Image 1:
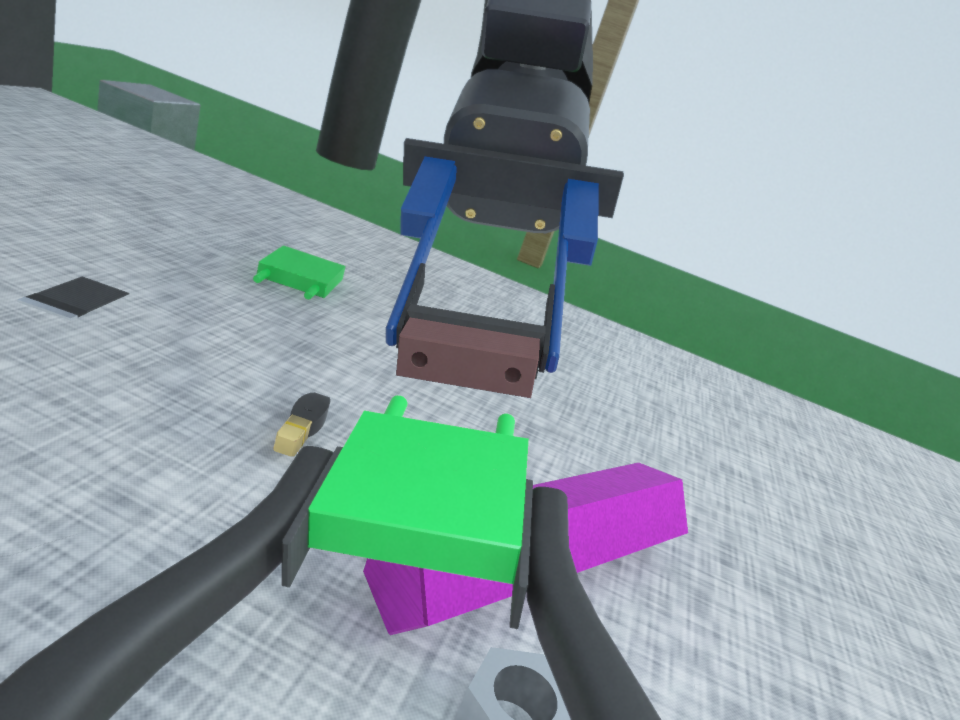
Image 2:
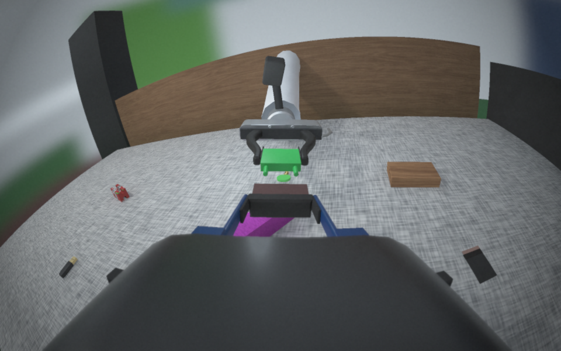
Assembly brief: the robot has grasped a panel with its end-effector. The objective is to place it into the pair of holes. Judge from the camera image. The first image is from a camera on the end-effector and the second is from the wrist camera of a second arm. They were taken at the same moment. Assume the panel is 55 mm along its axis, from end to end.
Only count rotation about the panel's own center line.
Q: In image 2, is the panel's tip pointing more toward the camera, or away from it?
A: Toward
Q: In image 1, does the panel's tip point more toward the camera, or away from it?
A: Away
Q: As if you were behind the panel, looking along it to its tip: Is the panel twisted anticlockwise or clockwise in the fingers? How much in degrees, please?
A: 0 deg
